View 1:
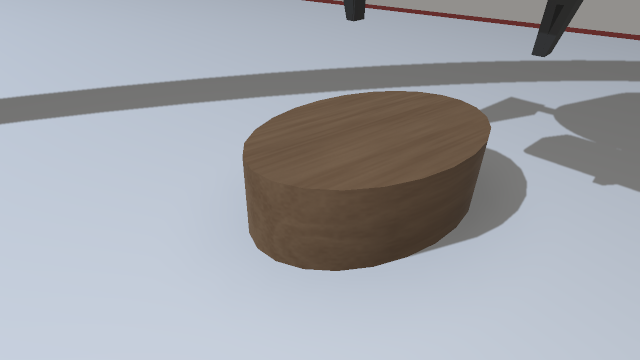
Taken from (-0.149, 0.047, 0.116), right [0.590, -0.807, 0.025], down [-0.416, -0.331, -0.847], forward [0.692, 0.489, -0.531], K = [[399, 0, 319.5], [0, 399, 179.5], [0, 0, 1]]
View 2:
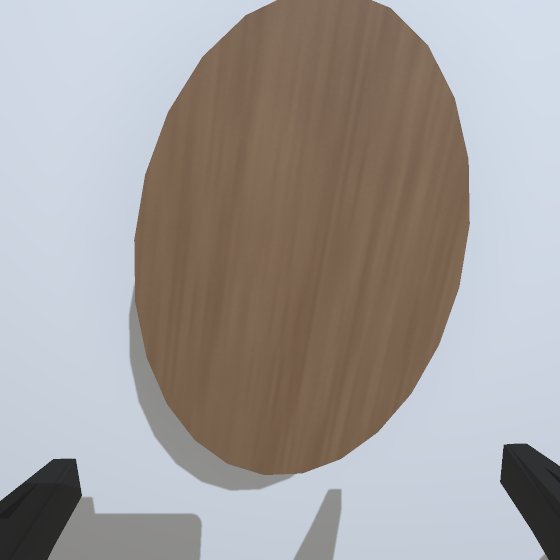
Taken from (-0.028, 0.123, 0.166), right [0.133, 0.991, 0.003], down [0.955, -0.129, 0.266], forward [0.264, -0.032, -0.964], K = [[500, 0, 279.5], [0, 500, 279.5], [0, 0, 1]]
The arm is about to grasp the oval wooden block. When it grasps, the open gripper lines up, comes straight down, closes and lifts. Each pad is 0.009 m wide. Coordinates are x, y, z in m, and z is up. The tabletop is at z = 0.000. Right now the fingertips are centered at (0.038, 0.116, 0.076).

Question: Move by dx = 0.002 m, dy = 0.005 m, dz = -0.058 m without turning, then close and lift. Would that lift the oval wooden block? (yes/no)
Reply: yes

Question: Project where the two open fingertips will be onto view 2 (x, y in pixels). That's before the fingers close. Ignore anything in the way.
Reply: (165, 365) and (439, 355)

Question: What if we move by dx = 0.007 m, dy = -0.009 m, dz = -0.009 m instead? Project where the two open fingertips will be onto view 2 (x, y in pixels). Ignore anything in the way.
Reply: (63, 480) and (445, 467)

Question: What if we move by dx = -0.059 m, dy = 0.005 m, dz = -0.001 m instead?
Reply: (30, 191) and (520, 173)

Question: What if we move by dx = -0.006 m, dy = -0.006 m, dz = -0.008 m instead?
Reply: (59, 435) and (459, 422)
